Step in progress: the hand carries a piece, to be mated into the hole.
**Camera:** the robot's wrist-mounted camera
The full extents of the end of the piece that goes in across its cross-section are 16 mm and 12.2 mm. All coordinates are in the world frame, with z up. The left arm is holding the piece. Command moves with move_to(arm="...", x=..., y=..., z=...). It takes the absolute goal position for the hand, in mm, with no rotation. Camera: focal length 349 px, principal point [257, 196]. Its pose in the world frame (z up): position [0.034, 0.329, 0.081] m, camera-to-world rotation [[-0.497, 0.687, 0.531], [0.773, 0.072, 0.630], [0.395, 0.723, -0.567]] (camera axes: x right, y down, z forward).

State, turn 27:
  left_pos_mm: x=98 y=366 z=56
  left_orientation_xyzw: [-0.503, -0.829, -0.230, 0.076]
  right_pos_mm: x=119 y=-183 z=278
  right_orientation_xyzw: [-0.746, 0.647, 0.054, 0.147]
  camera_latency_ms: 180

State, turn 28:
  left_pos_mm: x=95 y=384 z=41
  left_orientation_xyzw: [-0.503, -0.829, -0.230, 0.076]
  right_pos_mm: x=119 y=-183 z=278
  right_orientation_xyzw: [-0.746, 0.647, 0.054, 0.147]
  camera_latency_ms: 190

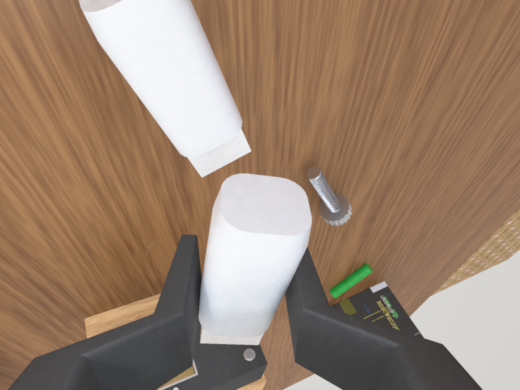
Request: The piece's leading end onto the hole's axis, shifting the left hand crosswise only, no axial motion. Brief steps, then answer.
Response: Now at x=95 y=384 z=41
Move by x=9 y=-17 z=-8
x: 95 + 9 = 104
y: 384 - 17 = 367
z: 41 - 8 = 33
=> move_to(arm="left", x=104, y=367, z=33)
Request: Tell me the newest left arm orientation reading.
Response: [-0.503, -0.829, -0.230, 0.076]
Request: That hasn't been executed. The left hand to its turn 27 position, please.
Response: move_to(arm="left", x=98, y=366, z=56)
